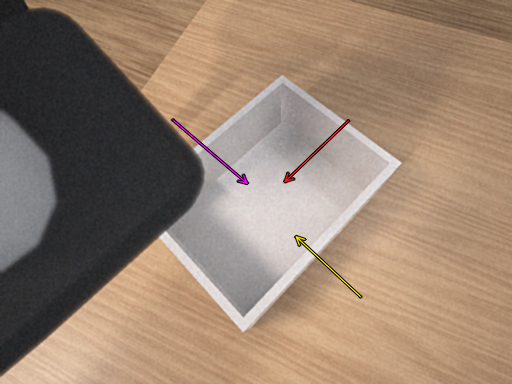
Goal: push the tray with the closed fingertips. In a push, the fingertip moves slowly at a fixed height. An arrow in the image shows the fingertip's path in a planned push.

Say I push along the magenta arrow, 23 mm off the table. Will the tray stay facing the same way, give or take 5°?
Yes
